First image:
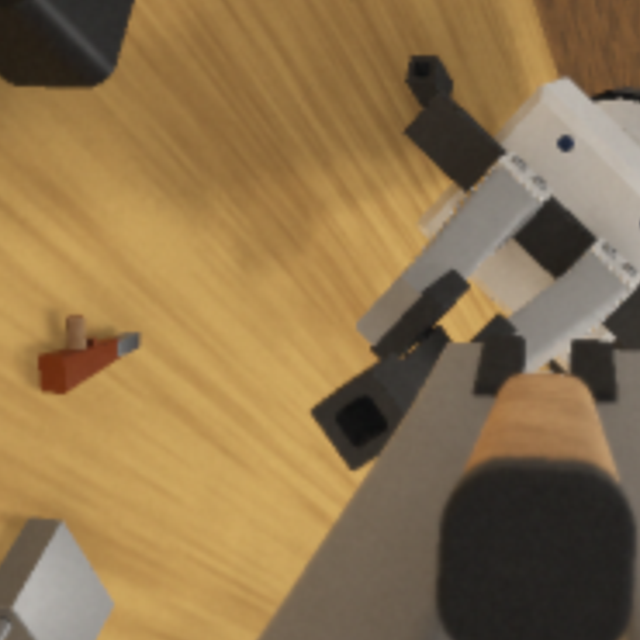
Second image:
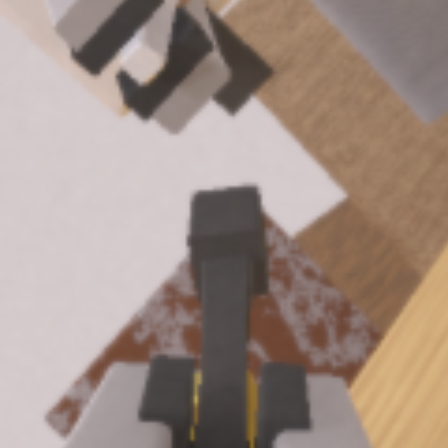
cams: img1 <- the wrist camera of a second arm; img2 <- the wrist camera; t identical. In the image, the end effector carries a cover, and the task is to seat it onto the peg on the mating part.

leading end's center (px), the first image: (361, 421)
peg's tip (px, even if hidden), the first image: (545, 393)
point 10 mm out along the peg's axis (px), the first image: (546, 387)
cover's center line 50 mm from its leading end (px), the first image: (413, 371)
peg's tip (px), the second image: (141, 64)
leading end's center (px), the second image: (230, 218)
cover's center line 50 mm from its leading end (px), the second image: (224, 356)
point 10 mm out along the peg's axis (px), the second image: (136, 88)
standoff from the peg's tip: 10 mm
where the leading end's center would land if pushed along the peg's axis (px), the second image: (232, 192)
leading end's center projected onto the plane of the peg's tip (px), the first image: (351, 428)
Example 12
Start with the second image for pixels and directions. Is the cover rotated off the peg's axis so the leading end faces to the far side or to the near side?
far side
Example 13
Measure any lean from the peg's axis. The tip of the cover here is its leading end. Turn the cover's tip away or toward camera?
toward
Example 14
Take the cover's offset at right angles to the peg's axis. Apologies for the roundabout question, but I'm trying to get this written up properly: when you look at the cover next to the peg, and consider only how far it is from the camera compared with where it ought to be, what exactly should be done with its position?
Move it closer to the camera
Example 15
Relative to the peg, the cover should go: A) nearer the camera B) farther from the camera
A
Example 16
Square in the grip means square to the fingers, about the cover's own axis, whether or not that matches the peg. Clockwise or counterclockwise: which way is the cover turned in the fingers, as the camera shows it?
counterclockwise
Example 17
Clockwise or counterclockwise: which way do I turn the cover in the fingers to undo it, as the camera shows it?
clockwise
